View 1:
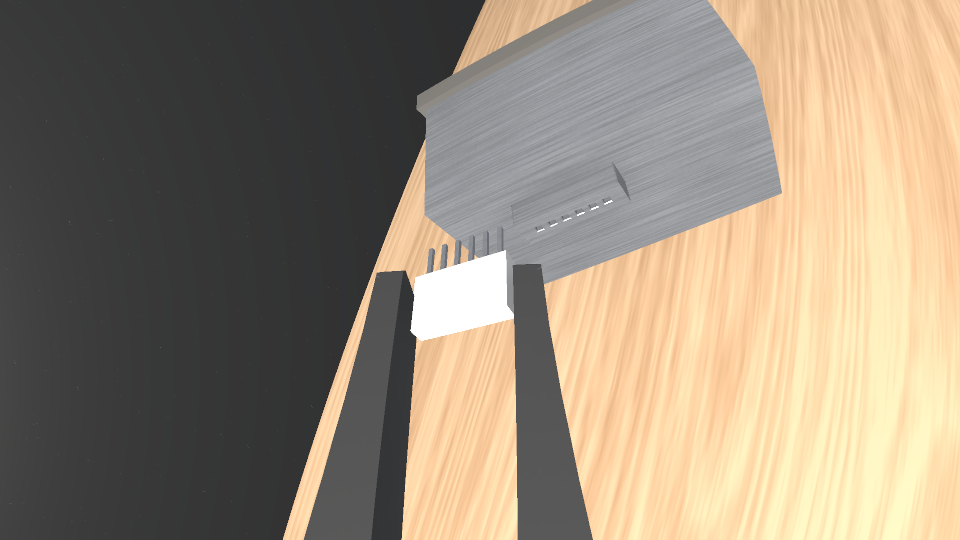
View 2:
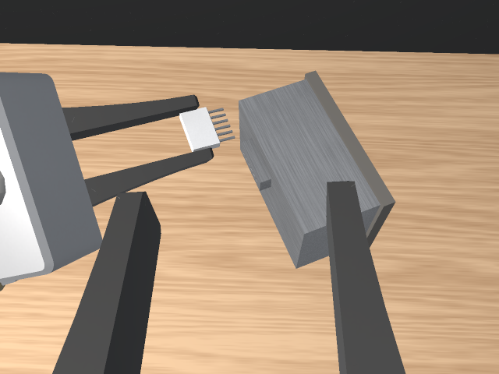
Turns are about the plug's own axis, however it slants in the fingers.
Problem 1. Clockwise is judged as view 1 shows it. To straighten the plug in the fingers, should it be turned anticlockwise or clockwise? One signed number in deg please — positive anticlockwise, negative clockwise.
-20.1
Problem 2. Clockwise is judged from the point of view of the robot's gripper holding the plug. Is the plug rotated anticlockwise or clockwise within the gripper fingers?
anticlockwise
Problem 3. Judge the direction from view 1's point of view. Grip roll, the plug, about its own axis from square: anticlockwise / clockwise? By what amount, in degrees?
anticlockwise, 20.1°
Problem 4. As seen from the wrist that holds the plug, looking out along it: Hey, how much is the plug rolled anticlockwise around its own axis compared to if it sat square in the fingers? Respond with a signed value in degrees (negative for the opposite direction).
+20.1
